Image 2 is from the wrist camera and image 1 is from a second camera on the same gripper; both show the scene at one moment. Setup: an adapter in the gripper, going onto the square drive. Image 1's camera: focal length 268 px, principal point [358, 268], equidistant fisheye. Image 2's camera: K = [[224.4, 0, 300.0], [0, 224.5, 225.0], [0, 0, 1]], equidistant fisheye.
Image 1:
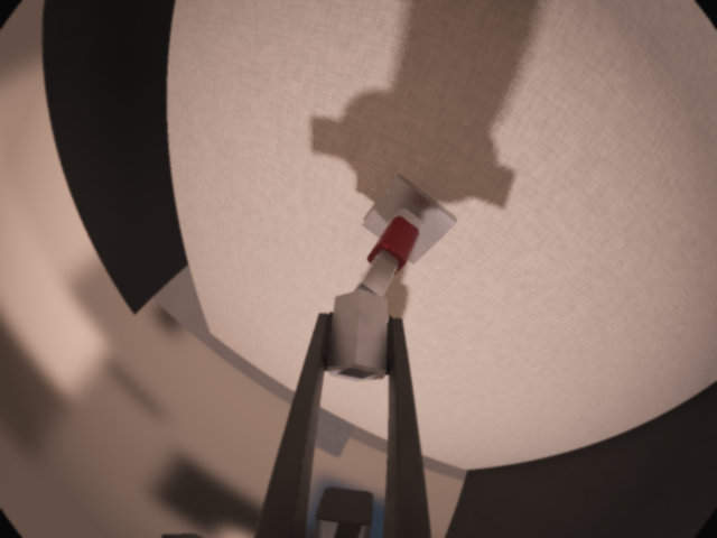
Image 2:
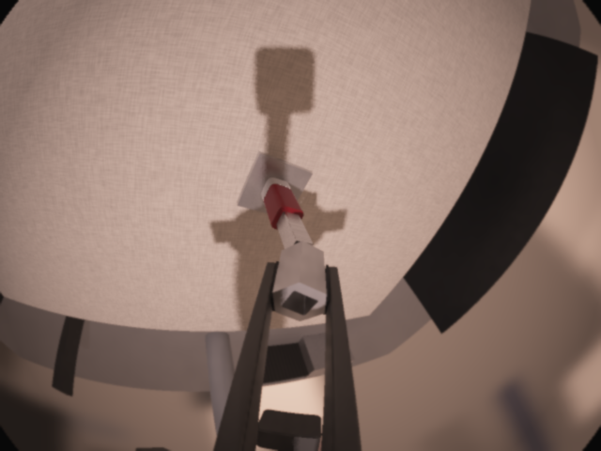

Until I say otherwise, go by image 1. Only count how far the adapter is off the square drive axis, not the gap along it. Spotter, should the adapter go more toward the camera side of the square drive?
No

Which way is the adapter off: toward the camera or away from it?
Toward the camera, 1.7 mm.

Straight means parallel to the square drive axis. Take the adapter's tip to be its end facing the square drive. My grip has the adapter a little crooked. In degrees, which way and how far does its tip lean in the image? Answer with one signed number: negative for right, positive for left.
22°

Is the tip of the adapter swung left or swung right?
It's swung left.

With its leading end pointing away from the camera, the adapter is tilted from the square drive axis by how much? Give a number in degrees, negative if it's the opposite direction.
-5

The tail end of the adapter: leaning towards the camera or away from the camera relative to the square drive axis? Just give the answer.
Away
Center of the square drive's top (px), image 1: [365, 296]
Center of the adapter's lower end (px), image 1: [361, 304]
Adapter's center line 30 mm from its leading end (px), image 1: [357, 365]
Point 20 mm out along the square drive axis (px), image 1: [348, 326]
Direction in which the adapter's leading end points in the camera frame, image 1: [0.06, -0.79, 0.61]
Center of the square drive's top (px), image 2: [300, 250]
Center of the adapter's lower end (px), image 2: [302, 260]
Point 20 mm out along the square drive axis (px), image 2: [311, 275]
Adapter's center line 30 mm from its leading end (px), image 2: [299, 298]
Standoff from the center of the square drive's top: 0.71 cm
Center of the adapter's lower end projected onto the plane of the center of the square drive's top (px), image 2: [299, 252]
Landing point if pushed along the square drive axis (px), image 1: [367, 294]
